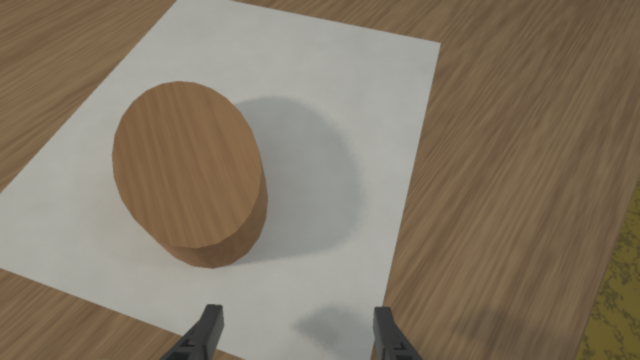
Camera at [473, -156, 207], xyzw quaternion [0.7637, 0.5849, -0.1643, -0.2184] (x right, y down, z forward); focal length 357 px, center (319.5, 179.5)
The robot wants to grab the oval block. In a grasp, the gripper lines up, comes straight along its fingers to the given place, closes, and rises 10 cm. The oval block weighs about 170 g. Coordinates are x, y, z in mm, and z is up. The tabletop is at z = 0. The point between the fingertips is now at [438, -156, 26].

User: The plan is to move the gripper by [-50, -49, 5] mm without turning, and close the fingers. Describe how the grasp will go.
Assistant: It slips out as the fingers close.

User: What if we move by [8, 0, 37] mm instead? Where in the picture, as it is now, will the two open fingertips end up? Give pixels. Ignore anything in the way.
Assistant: [204, 318] and [393, 320]

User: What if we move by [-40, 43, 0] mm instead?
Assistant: [293, 221] and [422, 223]

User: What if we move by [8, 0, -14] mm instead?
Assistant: [232, 337] and [374, 339]

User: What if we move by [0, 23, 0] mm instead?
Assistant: [271, 302] and [417, 304]
